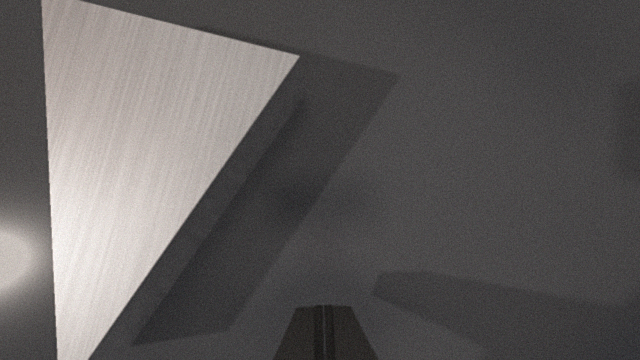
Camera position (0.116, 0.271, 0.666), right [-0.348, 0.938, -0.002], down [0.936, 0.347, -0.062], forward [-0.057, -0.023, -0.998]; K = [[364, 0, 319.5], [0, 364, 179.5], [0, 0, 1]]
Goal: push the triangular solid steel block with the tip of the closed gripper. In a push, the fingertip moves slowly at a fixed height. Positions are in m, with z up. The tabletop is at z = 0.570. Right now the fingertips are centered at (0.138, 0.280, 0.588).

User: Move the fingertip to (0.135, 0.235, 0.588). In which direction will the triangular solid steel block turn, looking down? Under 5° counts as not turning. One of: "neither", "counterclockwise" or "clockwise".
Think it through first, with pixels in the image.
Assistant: The push goes from (323, 315) to (130, 225).
In the image, it goes mostly left.
The center of mass is at (162, 152). Projected to the push's height, it's at (151, 148).
The push's line passes below the center of mass.
Pushing left, below the center of mass, turns it clockwise.
Answer: clockwise

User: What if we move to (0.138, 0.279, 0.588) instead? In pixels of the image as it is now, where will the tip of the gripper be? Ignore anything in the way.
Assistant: (321, 314)
